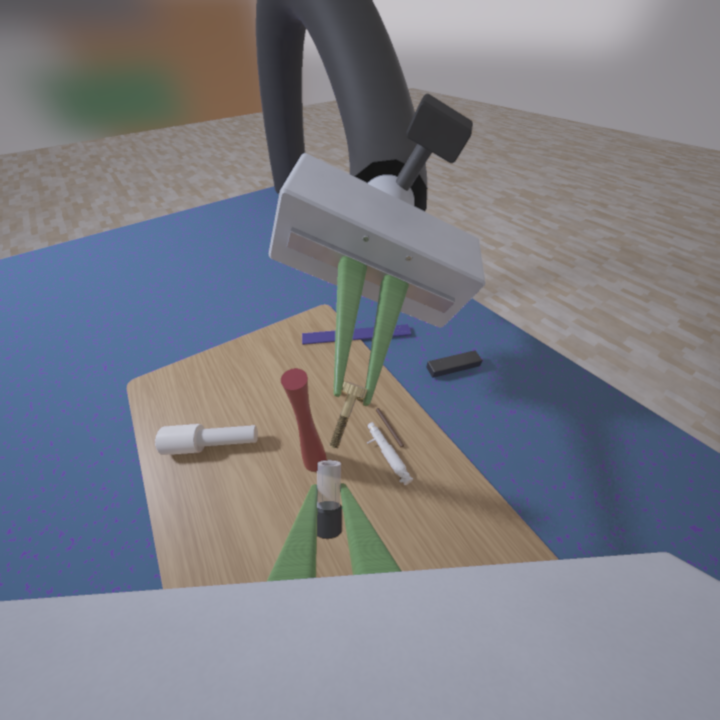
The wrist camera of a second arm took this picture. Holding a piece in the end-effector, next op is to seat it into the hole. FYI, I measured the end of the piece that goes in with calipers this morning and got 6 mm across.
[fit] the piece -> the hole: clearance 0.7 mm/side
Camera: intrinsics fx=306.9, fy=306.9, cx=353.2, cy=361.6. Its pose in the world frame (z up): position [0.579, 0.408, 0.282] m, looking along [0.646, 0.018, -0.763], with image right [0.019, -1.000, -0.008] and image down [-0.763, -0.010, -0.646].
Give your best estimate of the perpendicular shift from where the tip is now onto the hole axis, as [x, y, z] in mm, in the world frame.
[2.5, 2.7, -3.4]
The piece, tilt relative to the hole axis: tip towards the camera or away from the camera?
Away
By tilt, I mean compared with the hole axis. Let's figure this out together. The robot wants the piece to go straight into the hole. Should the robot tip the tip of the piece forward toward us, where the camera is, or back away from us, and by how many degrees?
Forward toward us, 7 degrees.
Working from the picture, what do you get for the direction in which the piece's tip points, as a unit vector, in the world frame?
[-0.71, 0.33, -0.62]
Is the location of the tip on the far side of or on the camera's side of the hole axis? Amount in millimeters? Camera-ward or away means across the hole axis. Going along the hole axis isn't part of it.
Unclear from this view: somewhere between 9.0 mm to the camera's side and 1.0 mm to the far side. A closer look or another angle would help.
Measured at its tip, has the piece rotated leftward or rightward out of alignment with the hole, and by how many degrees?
Leftward, 19°
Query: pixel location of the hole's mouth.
(329, 463)
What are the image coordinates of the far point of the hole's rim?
(329, 461)
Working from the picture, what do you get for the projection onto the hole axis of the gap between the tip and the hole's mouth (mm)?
10.4 mm
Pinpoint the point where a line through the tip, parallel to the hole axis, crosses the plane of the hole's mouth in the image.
(333, 465)
